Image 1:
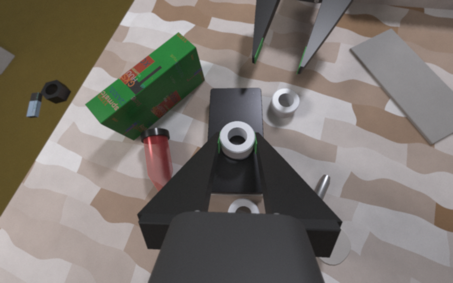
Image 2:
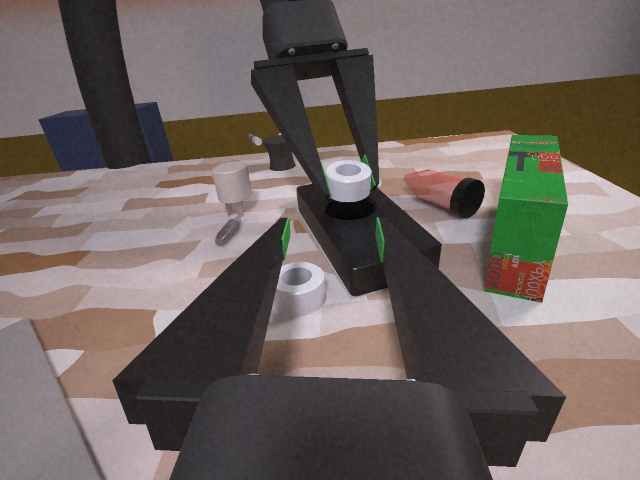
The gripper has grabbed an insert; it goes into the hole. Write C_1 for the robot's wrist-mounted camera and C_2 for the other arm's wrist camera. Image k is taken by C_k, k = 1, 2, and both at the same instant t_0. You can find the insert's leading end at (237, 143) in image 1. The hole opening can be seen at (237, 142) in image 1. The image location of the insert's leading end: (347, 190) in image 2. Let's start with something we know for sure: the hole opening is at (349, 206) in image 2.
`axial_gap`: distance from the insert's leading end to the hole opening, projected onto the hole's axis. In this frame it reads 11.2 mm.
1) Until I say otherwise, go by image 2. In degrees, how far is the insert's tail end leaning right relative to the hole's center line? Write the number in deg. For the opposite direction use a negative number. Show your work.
Leading end at (347, 190)
10 mm back along its center line: (347, 178)
If it were straight, that would be at (347, 177)
The difference has a component of 0.5 px right
At about 1.39 px/mm, that's 0.5 / 1.39 = 0.4 mm
Its tail end leans asin(0.4 / 10) = 2° that way, so its leading end points left
Answer: 2
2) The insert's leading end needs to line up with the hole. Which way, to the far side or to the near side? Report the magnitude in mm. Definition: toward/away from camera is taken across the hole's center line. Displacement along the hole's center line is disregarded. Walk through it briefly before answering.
Image 2: leading end at (347, 190), hole at (349, 206)
Image 1: leading end at (237, 143), hole at (237, 142)
Let g be the gap along the axis, d the offset away from image 2's camera, and s the offset to the right in image 2
s ≈ -1.2 mm
In image 2 it looks 11.9 mm out along the axis: 0.88 g + 0.48 d = 11.9
In image 1 it looks -0.4 mm out along the axis: 0.33 g - 0.89 d + 0.32 s = -0.4
Solving: g = 11.2 mm, d = 4.2 mm
Answer: 4.2 mm to the near side
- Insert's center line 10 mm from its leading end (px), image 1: (237, 139)
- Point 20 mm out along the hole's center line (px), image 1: (237, 136)
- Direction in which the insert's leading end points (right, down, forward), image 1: [0.05, 0.42, 0.91]
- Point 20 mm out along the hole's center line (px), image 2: (349, 181)
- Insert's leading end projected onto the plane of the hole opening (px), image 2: (348, 203)
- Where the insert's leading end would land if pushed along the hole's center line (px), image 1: (237, 146)
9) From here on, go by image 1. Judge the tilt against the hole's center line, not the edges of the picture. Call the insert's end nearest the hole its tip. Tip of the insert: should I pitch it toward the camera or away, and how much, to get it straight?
Away, 5°
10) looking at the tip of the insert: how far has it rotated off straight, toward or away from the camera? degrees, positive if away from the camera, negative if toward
-5°
